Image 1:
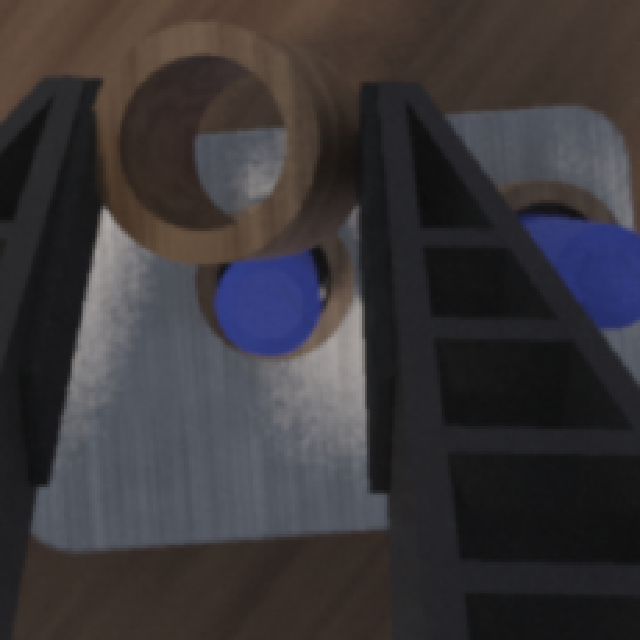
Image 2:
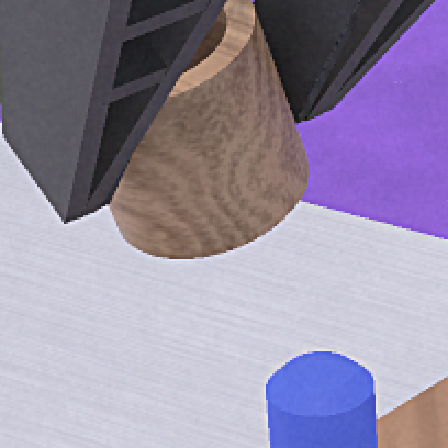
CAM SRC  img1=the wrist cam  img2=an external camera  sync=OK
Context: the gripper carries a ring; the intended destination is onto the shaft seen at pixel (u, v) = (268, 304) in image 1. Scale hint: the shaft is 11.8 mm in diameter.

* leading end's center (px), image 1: (268, 149)
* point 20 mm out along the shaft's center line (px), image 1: (264, 318)
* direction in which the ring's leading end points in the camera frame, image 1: [0.29, 0.07, 0.96]
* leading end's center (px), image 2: (213, 192)
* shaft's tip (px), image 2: (319, 370)
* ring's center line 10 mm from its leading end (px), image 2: (186, 122)
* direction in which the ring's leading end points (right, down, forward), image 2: [0.20, 0.73, 0.66]
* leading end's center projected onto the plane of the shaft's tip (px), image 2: (223, 312)
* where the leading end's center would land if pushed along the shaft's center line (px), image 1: (270, 152)
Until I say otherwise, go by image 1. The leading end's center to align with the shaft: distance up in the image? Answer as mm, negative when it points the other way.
-16.7
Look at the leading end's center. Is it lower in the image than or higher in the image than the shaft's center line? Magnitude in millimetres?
higher, 16.7 mm
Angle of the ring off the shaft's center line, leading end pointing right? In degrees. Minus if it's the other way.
16
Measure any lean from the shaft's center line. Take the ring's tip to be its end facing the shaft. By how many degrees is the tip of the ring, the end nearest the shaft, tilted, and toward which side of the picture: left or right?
16° to the right
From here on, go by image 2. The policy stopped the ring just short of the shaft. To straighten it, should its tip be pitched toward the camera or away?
Its tip should be pitched toward the camera.
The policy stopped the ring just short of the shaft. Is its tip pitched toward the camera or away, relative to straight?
Its tip is pitched away from the camera.
